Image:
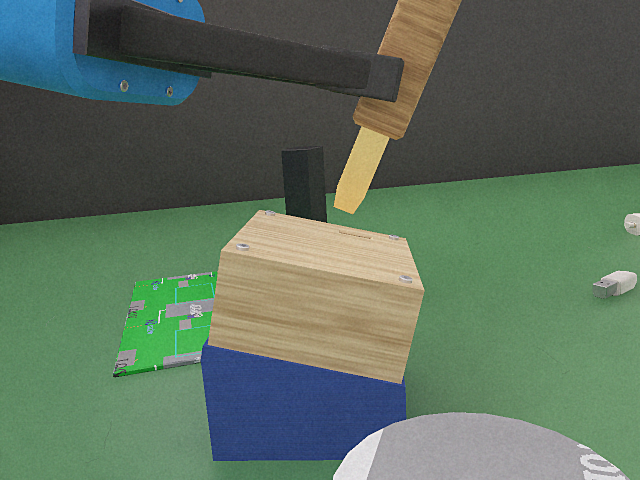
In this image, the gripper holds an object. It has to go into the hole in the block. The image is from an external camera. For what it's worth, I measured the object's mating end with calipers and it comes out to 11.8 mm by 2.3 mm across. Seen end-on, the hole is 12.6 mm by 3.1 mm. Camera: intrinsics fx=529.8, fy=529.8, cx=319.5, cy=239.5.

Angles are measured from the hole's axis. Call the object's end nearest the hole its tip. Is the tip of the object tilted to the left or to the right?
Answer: The tip is tilted to the left.

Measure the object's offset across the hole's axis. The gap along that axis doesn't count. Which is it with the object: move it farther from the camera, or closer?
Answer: Move it closer to the camera, 5 mm.

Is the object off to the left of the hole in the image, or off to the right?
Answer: It's off to the left.

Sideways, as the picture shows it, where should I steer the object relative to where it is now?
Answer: Further right

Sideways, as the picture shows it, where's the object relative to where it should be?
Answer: Too far left
